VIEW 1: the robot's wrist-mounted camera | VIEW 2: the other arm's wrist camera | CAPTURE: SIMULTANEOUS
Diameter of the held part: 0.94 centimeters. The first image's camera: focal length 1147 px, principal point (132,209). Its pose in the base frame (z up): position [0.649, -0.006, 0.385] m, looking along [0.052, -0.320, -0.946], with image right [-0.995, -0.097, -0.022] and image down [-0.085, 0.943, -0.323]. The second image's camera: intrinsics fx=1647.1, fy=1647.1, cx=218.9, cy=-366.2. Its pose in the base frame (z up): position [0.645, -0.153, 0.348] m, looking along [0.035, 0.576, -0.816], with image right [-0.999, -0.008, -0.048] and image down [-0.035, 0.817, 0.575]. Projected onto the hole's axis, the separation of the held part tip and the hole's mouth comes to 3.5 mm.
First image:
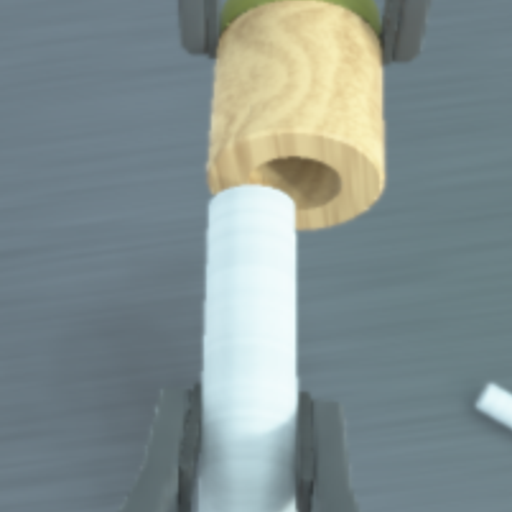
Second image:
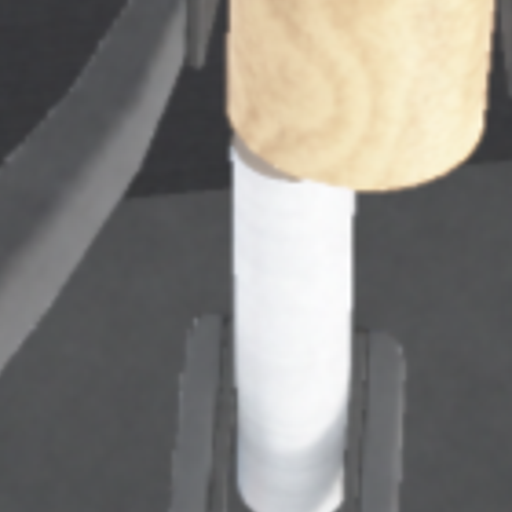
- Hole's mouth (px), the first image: (294,184)
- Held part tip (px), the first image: (251,208)
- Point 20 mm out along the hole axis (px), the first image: (290,346)
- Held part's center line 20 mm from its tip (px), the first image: (249,378)
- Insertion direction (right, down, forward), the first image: [0.10, -0.83, 0.54]
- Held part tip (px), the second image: (292,140)
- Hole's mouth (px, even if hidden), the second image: (354,108)
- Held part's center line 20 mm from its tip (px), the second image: (292,335)
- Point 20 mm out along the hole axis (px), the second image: (342,314)
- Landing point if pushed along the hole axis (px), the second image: (294,103)
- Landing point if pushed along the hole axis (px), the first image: (253,182)
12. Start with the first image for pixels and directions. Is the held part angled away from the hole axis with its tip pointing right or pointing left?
Left
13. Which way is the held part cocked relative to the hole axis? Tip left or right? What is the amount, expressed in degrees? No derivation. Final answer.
Left, 2°
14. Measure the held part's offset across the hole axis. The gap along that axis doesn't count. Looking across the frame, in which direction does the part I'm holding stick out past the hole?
To the left.
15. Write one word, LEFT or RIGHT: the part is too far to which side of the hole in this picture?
LEFT
